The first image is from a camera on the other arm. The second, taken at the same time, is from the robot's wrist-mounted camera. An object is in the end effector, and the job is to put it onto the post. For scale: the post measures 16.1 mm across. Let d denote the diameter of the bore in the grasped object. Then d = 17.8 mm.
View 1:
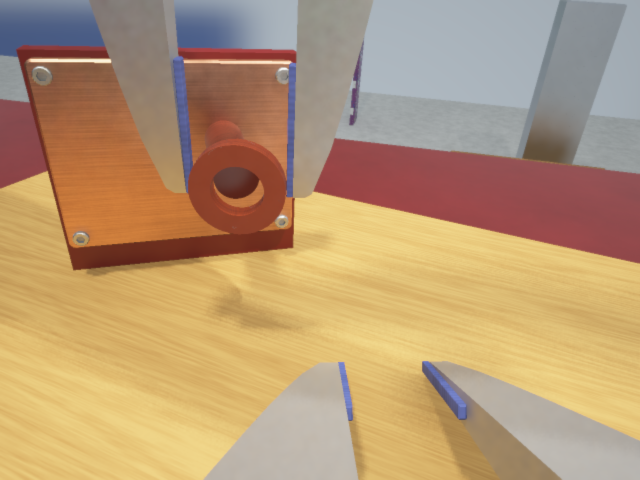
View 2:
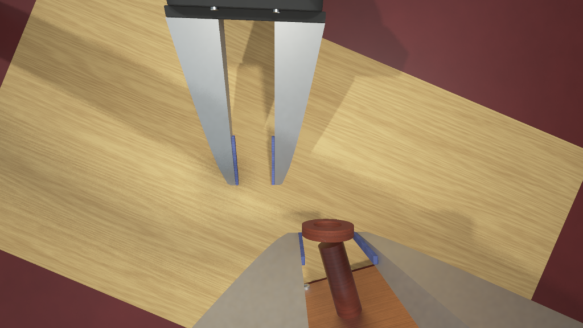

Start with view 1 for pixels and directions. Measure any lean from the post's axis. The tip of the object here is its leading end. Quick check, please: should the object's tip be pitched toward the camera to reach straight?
Yes

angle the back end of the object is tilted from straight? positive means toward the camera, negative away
+4°

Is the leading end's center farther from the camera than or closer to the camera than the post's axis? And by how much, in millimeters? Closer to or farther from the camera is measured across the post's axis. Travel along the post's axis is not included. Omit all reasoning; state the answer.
0.1 mm farther

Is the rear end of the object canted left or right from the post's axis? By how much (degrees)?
15° left

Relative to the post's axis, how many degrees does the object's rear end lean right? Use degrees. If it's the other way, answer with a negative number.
-15

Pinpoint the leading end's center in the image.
(239, 184)

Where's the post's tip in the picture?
(236, 178)

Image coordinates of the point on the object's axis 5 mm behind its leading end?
(237, 190)

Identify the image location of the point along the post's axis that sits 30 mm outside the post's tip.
(249, 216)

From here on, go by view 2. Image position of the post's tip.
(330, 243)

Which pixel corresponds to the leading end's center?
(327, 234)

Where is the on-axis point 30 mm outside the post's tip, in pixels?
(317, 196)

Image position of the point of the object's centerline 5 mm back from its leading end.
(327, 226)

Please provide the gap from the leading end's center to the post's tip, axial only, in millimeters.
5.3

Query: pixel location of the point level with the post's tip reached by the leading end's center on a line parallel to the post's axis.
(330, 243)

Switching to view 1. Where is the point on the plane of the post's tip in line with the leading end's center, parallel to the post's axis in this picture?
(237, 178)

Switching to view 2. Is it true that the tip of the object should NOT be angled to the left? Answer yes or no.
yes

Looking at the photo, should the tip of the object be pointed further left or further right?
It should be pointed further right.

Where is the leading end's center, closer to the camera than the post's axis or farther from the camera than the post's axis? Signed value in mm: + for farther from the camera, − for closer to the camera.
0.0

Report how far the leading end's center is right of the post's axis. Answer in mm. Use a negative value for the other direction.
-0.3
